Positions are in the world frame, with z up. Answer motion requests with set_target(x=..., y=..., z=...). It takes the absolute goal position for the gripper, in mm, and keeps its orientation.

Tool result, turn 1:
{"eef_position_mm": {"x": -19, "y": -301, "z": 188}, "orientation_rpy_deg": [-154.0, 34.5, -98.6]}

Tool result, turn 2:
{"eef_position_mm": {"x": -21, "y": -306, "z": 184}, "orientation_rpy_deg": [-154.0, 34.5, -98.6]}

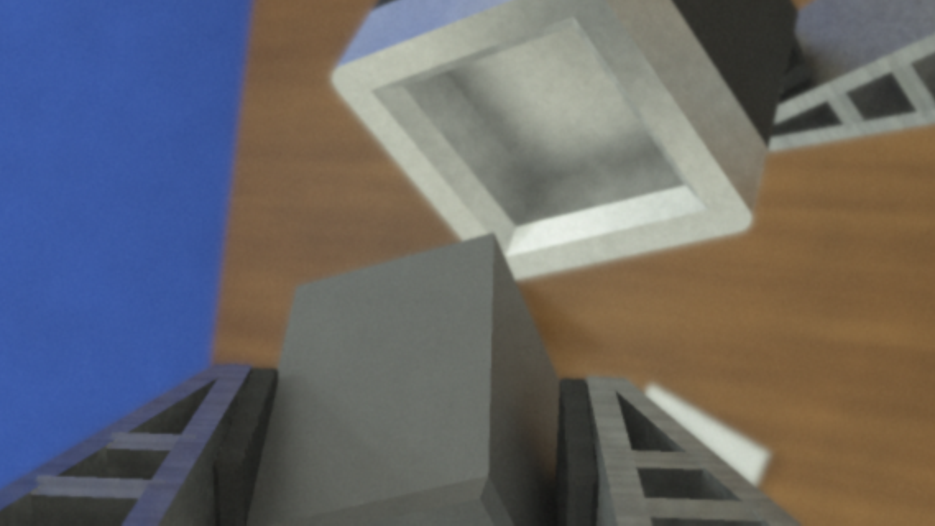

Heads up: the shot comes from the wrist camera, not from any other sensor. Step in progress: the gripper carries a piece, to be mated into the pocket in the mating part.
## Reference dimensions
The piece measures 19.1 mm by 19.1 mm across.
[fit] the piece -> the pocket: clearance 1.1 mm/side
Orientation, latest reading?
[-154.0, 34.5, -98.6]
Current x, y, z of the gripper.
{"x": -21, "y": -306, "z": 184}
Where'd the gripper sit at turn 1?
{"x": -19, "y": -301, "z": 188}
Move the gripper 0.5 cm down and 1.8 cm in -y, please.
set_target(x=-21, y=-324, z=179)
